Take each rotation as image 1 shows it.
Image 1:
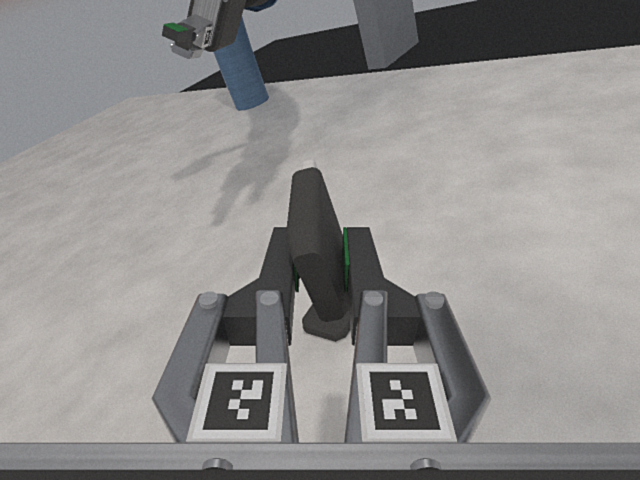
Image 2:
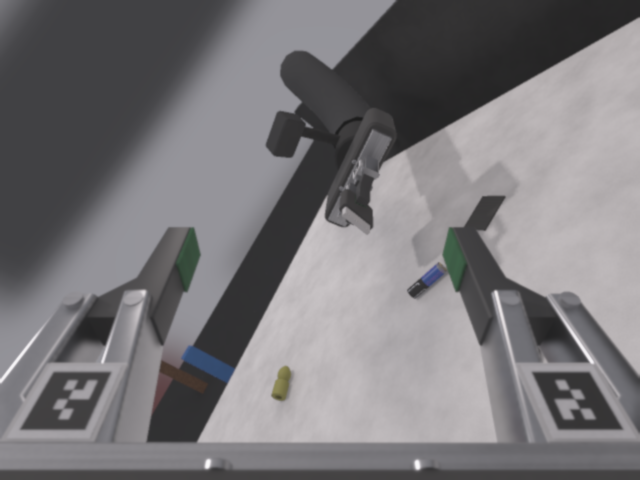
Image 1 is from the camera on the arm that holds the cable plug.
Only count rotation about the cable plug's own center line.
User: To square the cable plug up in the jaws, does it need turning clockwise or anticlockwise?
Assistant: clockwise
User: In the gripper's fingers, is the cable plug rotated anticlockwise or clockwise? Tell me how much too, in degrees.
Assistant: 16.8° anticlockwise
